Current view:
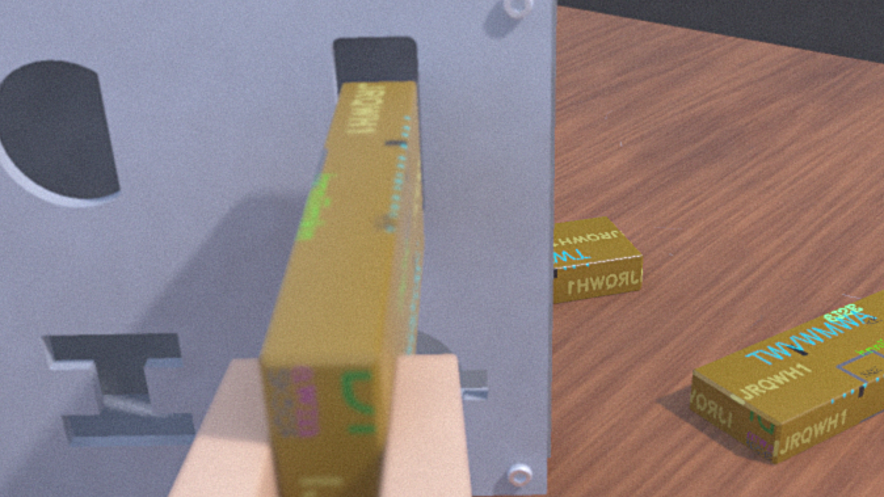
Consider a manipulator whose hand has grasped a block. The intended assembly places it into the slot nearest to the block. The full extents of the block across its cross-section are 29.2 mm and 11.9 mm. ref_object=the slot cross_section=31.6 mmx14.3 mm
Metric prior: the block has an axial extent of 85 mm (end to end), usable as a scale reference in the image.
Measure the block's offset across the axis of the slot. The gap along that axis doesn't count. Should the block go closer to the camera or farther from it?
Closer
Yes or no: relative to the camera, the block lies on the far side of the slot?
Yes
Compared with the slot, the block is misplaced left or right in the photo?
Right
